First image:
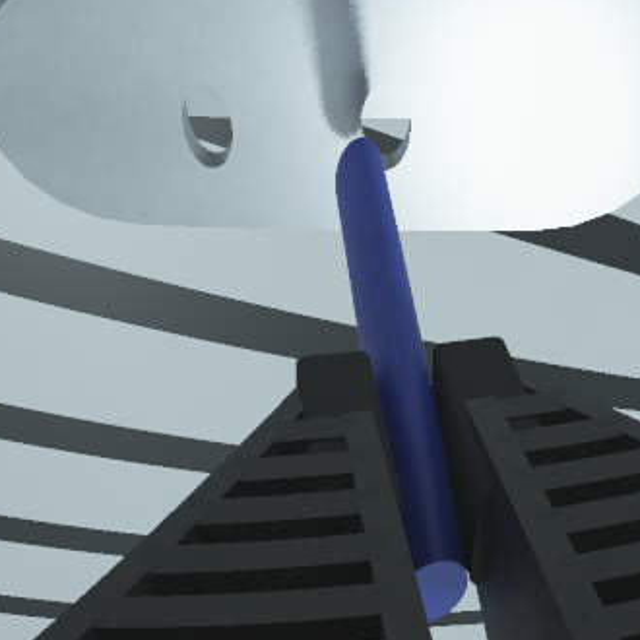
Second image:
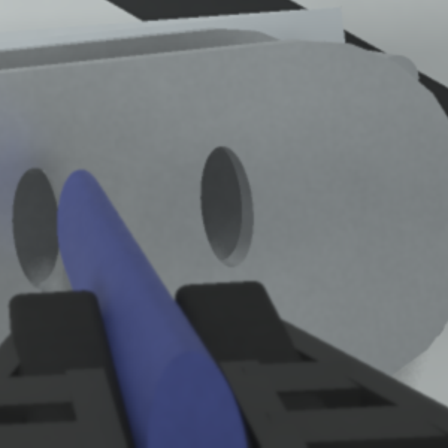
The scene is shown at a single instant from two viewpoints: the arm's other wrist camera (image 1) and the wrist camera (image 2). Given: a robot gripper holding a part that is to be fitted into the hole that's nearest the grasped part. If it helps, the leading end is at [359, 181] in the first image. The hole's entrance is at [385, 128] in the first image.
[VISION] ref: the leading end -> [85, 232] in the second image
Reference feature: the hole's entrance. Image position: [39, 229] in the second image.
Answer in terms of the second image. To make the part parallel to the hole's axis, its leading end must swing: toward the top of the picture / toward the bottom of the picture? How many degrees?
1° down

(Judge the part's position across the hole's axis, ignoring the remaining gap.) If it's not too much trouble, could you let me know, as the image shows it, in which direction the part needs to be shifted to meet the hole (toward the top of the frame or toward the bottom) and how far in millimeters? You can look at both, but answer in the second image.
Toward the bottom of the frame, 1.4 mm

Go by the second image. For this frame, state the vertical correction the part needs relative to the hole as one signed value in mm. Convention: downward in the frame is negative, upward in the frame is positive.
-1.4 mm

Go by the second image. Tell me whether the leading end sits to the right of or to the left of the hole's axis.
right

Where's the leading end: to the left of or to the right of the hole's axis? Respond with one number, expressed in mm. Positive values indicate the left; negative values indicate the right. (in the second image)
-2.7

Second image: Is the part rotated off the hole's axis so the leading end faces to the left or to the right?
right

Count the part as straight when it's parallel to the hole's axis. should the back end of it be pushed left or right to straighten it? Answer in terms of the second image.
right

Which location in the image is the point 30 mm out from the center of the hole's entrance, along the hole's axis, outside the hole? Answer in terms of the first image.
[382, 336]

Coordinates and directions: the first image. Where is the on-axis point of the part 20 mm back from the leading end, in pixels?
[386, 322]

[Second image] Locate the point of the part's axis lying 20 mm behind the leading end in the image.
[117, 299]

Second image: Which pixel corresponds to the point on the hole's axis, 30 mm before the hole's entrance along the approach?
[133, 322]

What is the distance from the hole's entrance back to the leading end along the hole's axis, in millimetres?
7.7

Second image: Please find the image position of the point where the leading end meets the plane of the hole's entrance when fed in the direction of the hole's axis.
[64, 215]

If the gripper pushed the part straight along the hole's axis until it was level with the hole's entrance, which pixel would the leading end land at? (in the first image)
[361, 136]

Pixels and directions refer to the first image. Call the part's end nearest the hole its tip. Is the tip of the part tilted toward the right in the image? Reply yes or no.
no

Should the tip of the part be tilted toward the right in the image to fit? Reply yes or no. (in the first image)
yes
